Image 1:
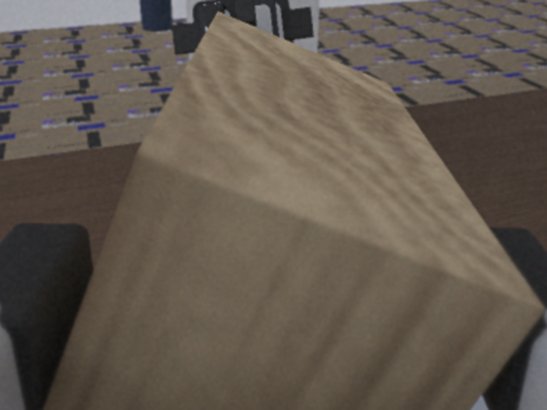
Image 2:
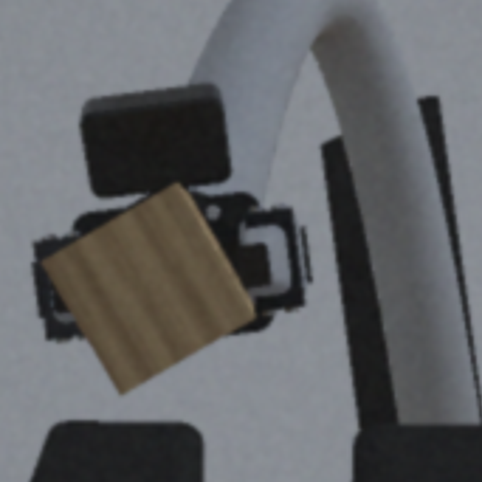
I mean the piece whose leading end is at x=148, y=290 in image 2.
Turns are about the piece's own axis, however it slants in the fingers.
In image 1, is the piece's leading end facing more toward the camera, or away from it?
Away

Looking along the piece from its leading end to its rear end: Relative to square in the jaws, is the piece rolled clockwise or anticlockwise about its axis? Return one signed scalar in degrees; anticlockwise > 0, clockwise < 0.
23

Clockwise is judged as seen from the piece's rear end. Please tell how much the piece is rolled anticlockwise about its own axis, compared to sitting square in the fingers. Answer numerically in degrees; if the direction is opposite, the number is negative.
-23
